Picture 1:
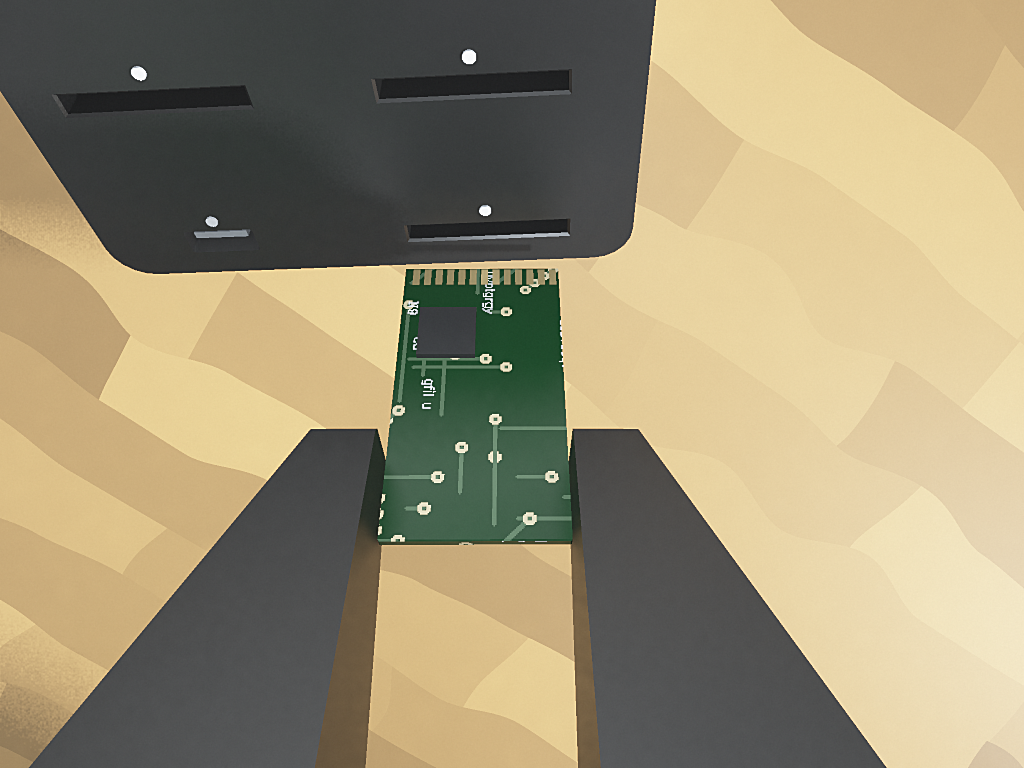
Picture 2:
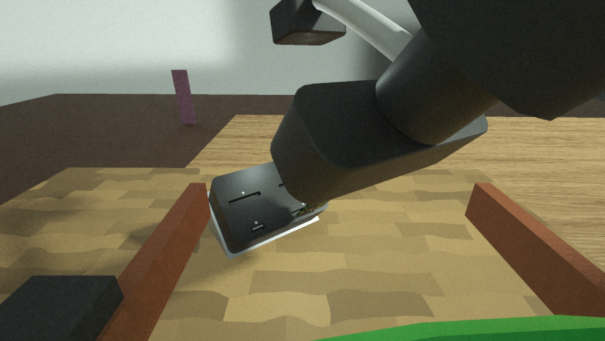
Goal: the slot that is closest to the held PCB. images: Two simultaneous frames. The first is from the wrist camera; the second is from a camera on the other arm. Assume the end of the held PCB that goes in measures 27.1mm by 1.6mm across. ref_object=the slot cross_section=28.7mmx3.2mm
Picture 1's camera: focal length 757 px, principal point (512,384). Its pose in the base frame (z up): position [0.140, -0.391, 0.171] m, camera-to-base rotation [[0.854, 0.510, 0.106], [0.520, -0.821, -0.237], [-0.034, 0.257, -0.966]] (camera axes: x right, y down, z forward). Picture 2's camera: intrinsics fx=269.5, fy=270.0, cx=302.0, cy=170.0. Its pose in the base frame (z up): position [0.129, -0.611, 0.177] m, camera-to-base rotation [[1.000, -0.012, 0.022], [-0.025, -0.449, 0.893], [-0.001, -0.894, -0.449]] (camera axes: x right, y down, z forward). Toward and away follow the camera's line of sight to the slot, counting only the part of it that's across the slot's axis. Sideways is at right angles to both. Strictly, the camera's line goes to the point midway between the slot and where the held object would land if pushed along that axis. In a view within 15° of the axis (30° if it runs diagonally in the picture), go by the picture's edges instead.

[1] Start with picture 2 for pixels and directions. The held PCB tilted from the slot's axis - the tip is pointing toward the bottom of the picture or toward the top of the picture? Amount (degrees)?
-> 1° up

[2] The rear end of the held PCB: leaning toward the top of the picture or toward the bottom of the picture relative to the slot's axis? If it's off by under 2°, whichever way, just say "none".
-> none
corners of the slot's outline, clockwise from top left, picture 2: (291,212), (316,202), (318,205), (293,215)
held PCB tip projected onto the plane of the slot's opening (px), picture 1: (483,247)

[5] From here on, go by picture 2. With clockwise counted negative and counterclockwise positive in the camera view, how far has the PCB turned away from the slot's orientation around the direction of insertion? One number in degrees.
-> -3°

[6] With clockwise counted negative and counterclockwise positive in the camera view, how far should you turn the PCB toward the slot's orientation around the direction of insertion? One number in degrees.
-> +3°
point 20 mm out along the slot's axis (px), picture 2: (314,200)
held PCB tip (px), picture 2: (308,210)
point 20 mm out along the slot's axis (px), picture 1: (485,315)
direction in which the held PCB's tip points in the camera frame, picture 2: [-0.37, 0.45, 0.81]
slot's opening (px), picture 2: (305,208)
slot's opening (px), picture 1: (487,230)
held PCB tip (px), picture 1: (482,271)
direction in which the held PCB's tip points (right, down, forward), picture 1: [0.00, -0.82, 0.58]
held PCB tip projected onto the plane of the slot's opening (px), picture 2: (306,213)
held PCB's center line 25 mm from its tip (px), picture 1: (479,385)
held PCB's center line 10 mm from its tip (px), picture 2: (313,207)
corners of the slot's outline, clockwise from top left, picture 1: (406,227), (567,220), (567,234), (409,240)
